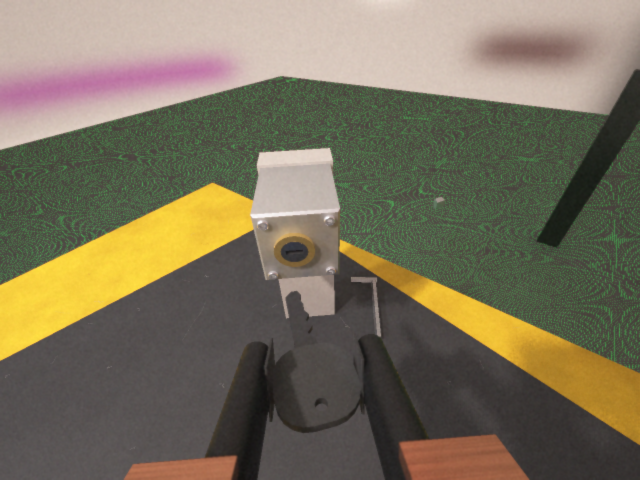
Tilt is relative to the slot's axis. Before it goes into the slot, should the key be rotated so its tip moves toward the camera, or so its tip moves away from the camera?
It should be rotated so its tip moves toward the camera.
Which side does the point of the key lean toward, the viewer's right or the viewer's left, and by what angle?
The viewer's left, 9°
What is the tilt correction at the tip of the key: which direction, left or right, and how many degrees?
Right, 9°
